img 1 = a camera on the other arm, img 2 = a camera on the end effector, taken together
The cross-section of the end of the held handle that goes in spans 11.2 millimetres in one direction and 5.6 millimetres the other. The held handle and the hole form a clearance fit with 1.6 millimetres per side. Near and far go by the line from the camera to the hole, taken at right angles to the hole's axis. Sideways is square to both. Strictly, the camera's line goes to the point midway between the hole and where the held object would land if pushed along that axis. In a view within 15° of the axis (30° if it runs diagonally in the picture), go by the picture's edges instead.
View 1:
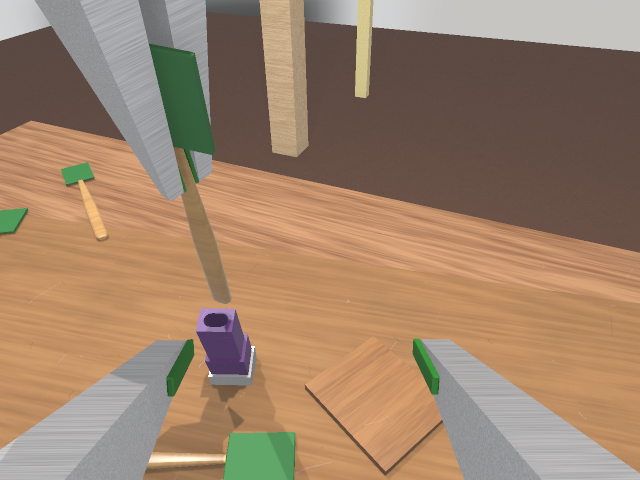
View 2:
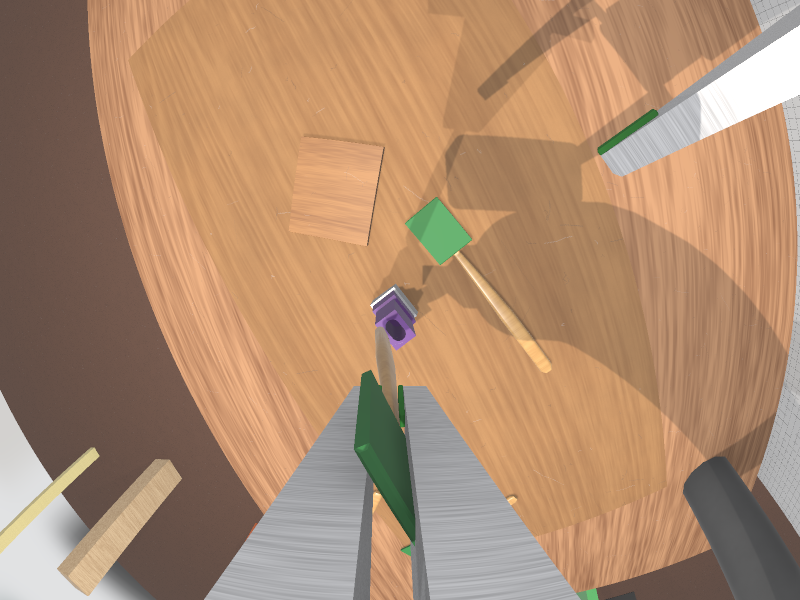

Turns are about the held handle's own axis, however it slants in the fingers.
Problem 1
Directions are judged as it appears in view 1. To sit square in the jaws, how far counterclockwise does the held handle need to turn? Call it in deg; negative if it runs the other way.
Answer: -25
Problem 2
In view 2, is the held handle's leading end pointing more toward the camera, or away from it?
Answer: Away
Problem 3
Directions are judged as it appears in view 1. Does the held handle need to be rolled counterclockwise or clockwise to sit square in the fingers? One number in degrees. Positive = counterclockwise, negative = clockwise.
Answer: -25
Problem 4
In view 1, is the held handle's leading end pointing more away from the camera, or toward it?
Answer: Away
